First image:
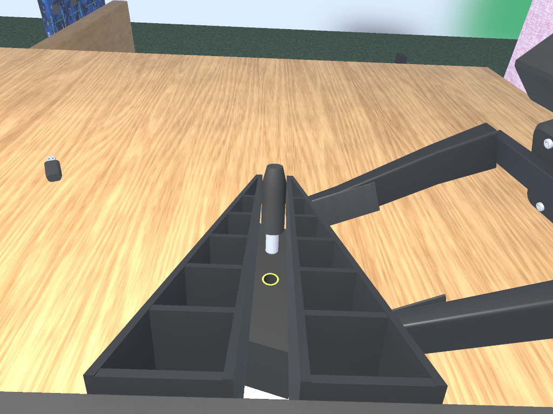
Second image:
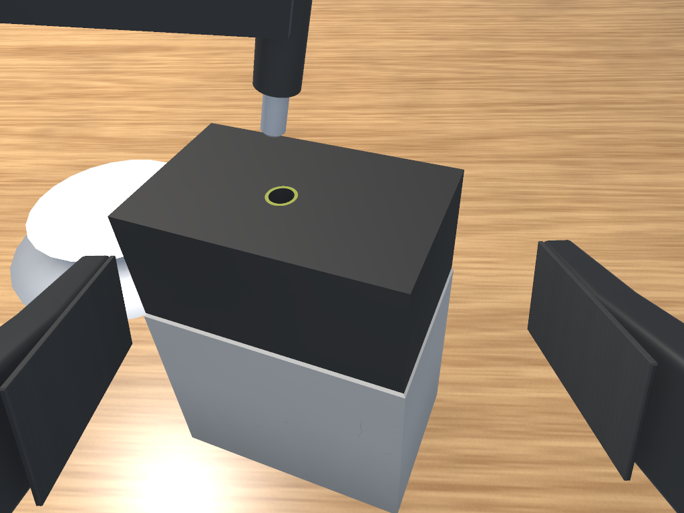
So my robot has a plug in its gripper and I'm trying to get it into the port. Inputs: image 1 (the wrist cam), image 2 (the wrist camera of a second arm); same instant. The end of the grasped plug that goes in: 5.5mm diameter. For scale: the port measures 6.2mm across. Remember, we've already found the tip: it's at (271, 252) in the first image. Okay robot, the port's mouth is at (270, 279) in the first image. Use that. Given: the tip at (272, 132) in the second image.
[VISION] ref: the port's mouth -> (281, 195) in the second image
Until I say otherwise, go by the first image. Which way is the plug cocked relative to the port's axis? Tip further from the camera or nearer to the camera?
nearer
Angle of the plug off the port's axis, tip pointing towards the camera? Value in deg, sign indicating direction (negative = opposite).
11
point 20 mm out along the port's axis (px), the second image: (271, 119)
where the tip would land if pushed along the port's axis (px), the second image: (281, 195)
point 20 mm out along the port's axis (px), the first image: (272, 246)
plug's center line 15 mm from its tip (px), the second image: (278, 67)
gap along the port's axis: 16.9 mm
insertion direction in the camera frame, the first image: [-0.05, 0.81, 0.59]
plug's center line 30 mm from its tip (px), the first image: (274, 188)
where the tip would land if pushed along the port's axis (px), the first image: (270, 279)
